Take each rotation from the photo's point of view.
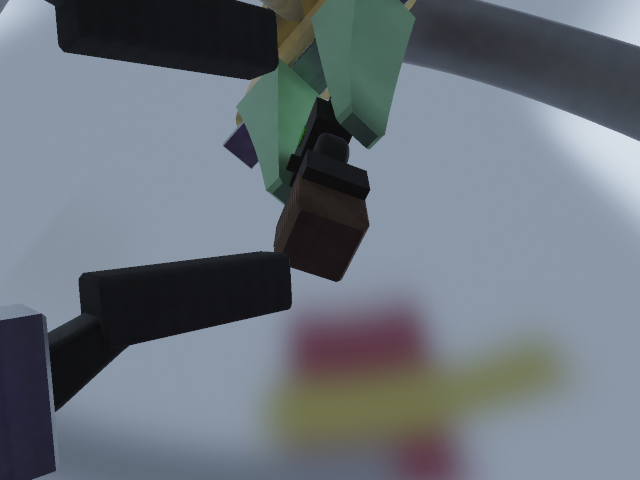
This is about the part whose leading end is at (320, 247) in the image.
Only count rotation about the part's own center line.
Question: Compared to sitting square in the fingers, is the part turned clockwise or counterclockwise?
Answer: counterclockwise
